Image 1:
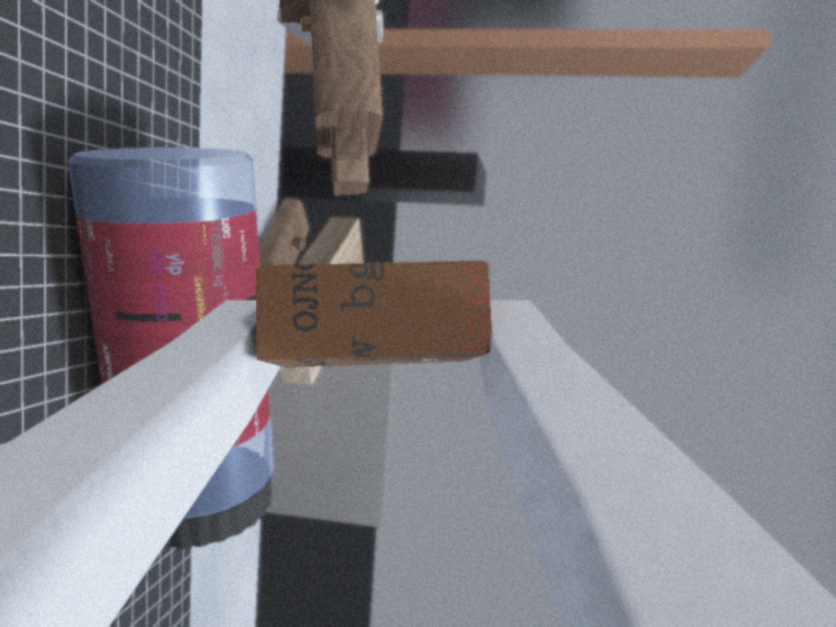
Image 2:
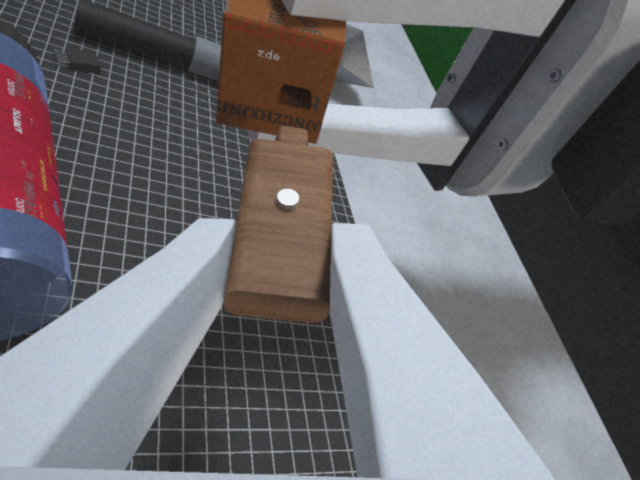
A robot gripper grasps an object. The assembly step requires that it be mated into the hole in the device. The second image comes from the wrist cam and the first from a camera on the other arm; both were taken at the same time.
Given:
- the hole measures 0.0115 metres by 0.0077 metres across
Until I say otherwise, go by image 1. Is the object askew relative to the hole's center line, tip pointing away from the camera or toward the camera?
away
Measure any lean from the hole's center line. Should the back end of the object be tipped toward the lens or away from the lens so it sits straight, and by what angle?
Away from the lens, 2°
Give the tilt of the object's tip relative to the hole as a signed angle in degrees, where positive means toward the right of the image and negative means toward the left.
+2°
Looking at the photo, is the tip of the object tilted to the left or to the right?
To the right.
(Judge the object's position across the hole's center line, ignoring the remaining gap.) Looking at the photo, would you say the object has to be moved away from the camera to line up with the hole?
Yes
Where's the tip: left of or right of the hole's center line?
left
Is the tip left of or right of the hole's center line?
left
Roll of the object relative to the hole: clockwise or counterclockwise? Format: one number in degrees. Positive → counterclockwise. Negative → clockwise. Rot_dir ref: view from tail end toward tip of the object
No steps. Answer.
3
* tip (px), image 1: [350, 187]
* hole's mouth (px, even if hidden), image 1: [363, 273]
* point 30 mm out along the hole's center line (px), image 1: [358, 117]
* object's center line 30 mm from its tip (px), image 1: [342, 32]
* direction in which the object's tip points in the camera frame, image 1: [0.06, 1.00, -0.07]
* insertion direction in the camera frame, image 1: [0.04, 0.99, -0.10]
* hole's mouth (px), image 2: [295, 97]
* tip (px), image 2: [292, 135]
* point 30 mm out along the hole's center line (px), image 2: [285, 161]
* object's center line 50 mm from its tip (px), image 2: [279, 275]
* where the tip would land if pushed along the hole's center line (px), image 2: [297, 102]
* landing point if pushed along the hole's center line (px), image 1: [353, 272]
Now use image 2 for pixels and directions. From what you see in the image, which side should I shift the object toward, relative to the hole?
The left
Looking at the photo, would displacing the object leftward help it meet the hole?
Yes
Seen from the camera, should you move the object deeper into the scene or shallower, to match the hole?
Shallower
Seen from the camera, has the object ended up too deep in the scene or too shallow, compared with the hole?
Too deep
